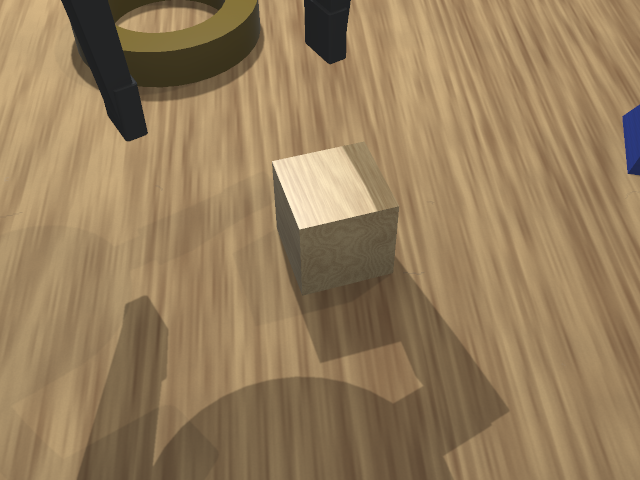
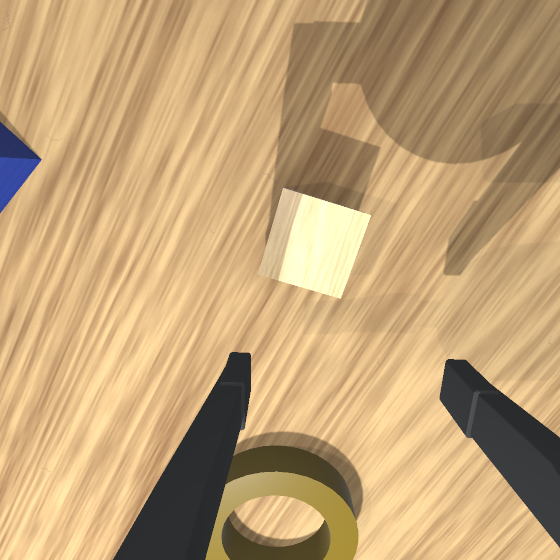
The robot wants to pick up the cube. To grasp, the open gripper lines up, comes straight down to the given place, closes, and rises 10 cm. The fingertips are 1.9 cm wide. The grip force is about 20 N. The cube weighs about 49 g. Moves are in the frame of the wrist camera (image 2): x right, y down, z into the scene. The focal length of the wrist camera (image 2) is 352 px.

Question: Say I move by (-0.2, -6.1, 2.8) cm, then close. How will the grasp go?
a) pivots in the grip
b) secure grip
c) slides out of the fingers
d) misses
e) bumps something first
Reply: b

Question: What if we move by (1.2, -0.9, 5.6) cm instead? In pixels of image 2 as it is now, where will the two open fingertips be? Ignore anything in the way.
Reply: (278, 335) and (420, 340)

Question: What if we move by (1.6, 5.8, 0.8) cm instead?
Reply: (284, 486) and (466, 492)
